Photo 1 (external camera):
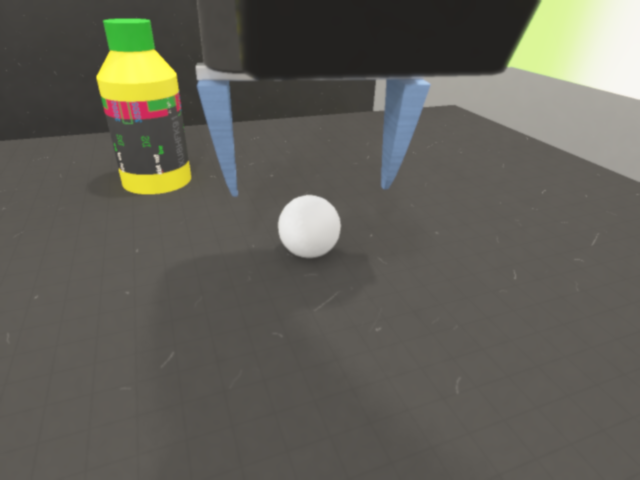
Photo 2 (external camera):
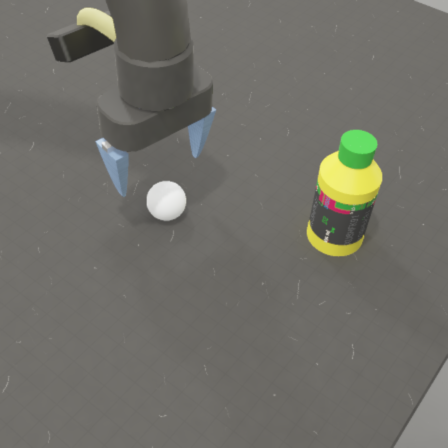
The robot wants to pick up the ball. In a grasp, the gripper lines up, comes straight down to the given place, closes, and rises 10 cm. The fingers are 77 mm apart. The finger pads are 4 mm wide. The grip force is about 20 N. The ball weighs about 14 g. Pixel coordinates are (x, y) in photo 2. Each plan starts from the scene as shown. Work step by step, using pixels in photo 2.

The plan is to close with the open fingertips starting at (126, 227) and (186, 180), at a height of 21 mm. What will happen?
Way in: clear.
The fingers overlap it by 14 mm from their tips.
Width at the pads: 34 mm
Once gripped, the pads press on it about 15° from head-on.
Weight: about 14 g
Center of mass: (166, 200), 2 mm horizontally from the middle of where it's gripped
The pads can hold that.
Answer: It's held firmly, and lifts cleanly.

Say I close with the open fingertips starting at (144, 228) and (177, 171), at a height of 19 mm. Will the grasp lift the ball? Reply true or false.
Way in: clear.
The fingers overlap it by 16 mm from their tips.
Width at the pads: 34 mm
Once gripped, the pads press on it about 15° from head-on.
Weight: about 14 g
Center of mass: (166, 200), 4 mm horizontally from the middle of where it's gripped
The pads can hold that.
Answer: true

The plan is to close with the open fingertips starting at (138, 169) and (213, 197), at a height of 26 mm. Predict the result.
Way in: clear.
The fingers overlap it by 2 mm from their tips.
They only catch its edge, so the first finger pushes it aside.
Answer: A finger catches its edge, and pushes it aside.

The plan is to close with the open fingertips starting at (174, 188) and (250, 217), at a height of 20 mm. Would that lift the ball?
Way in: a finger hits the ball at (171, 182).
Answer: No

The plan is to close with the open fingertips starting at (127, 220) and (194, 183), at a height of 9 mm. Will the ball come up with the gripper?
Way in: clear.
The fingers overlap it by 25 mm from their tips.
Width at the pads: 33 mm
Once gripped, the pads press on it about 20° from head-on.
Weight: about 14 g
Center of mass: (166, 200), 9 mm horizontally from the middle of where it's gripped
The pads can hold that.
Answer: Yes.
